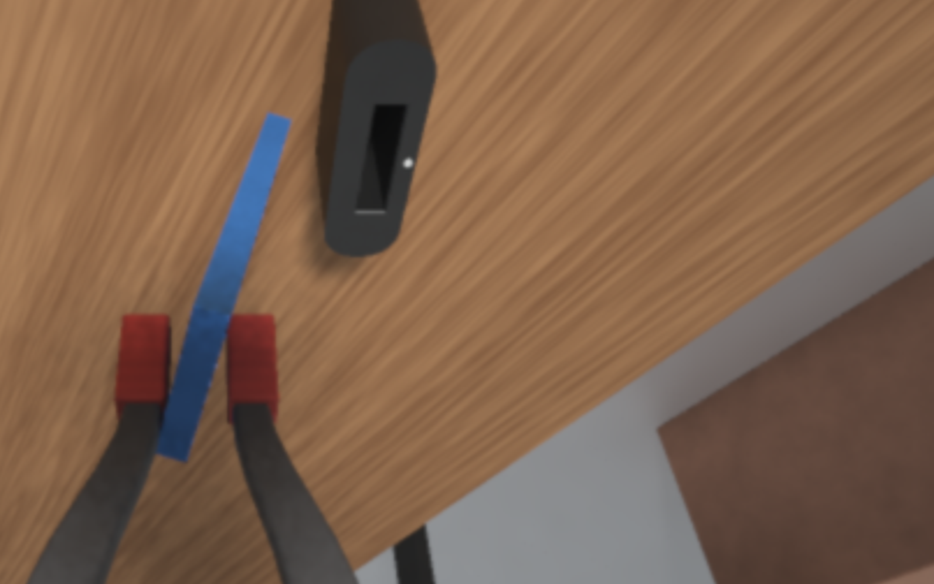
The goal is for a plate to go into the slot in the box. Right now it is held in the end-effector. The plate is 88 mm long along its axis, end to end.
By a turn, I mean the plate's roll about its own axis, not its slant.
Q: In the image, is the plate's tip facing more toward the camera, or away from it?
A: Away
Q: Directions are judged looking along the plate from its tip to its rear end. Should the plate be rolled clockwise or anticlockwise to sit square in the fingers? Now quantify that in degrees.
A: 14 degrees clockwise
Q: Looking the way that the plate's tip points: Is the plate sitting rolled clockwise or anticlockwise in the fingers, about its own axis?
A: Clockwise
